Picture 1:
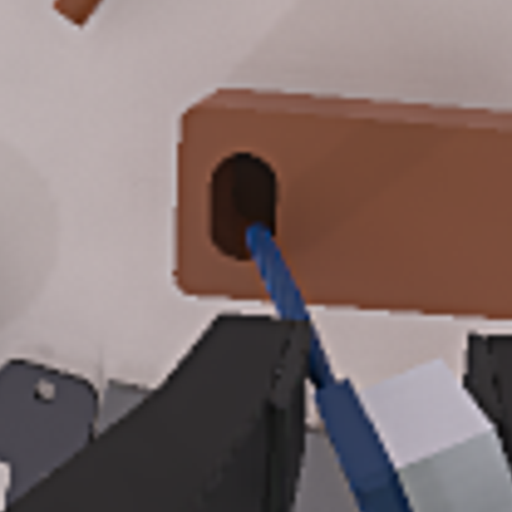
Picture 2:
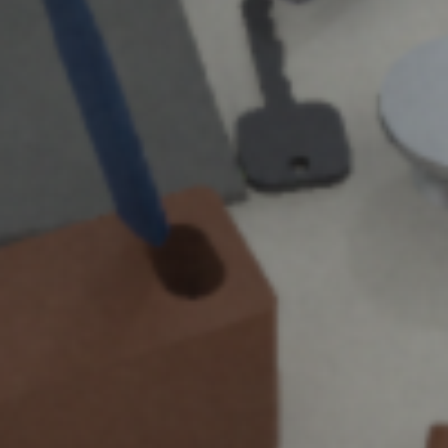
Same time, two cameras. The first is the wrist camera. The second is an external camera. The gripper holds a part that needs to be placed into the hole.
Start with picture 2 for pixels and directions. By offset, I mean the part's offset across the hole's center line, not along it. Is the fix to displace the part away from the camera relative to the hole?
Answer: No
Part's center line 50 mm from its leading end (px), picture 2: (72, 21)
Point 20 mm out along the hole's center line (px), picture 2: (180, 172)
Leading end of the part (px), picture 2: (149, 236)
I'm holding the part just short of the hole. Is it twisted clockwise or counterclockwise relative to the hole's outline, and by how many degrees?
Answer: Counterclockwise, 25.1 degrees.
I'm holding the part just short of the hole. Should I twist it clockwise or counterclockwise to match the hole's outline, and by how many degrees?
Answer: Clockwise, 25.1 degrees.
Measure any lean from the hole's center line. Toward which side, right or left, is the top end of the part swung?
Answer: left
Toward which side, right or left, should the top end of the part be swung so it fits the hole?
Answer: right
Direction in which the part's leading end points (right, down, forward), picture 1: [-0.20, -0.30, 0.93]
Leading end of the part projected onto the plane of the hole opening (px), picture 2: (149, 241)
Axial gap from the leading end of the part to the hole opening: 1.2 mm
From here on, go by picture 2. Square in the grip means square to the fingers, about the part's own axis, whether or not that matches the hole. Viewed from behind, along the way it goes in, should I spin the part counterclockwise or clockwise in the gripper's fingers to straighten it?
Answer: clockwise
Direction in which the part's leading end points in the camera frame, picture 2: [0.14, 0.68, 0.72]
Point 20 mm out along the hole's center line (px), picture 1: (228, 228)
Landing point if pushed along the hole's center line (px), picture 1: (263, 248)
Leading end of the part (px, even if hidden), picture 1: (263, 249)
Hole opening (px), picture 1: (242, 207)
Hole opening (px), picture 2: (185, 260)
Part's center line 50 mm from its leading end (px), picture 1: (303, 335)
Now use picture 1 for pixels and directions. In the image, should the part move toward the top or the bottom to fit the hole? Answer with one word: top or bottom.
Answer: top
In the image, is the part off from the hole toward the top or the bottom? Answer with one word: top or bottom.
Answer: bottom
